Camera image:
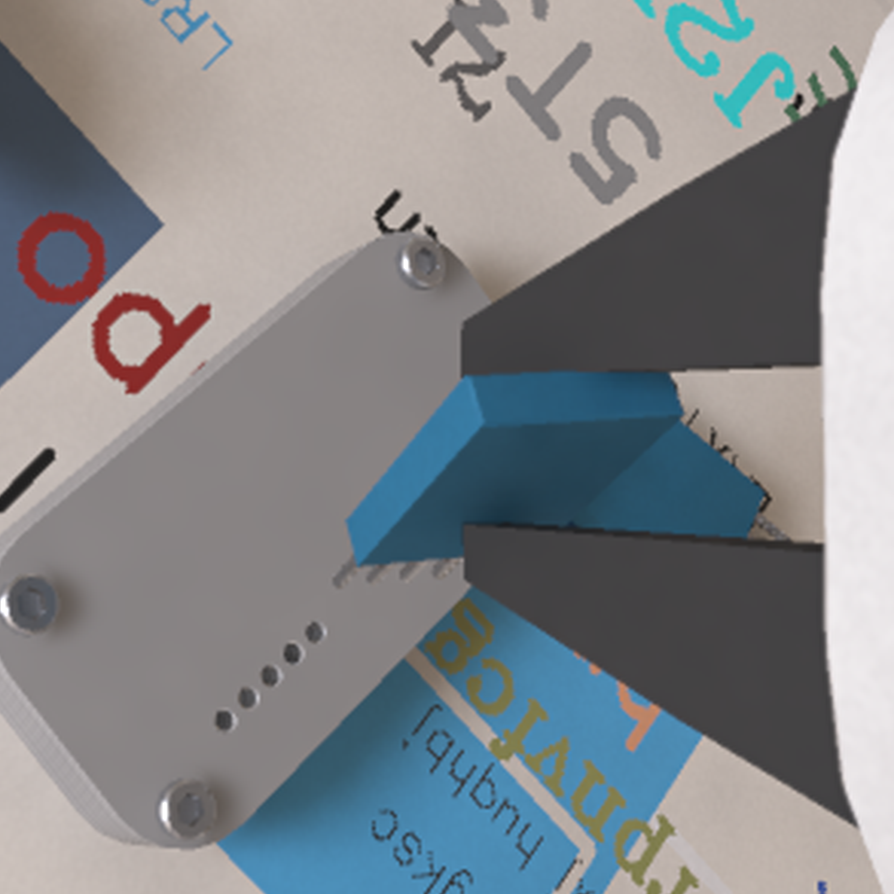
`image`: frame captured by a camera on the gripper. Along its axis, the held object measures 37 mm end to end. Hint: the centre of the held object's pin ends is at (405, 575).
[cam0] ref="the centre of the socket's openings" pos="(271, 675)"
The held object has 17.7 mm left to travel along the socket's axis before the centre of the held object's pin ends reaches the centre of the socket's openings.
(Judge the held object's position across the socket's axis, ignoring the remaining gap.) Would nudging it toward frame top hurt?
Yes

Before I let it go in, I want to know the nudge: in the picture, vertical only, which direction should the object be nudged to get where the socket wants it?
Down

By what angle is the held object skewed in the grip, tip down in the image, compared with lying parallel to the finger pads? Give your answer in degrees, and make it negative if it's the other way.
27

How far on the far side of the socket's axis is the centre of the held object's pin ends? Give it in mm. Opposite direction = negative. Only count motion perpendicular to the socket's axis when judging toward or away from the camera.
6

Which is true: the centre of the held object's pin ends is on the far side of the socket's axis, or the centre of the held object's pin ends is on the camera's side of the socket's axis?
Far side

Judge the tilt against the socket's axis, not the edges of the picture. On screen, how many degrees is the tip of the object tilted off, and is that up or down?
18°, down

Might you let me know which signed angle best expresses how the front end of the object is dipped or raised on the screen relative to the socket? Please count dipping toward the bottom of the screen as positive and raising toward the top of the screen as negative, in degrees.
+18°

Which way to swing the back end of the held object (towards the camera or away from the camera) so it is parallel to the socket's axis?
Away

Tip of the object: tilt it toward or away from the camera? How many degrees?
Toward, 7°

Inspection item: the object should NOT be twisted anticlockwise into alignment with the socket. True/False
False

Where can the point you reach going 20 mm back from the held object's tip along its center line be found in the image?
(490, 486)

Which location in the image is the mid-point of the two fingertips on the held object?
(480, 450)

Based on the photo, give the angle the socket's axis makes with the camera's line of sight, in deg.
28

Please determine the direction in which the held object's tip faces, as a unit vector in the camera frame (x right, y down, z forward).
[-0.29, 0.48, 0.83]

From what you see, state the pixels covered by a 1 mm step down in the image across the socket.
9.9

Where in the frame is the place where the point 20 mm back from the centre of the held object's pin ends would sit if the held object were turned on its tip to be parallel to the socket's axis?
(531, 554)

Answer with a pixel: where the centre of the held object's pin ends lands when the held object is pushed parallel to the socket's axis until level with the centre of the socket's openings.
(314, 590)
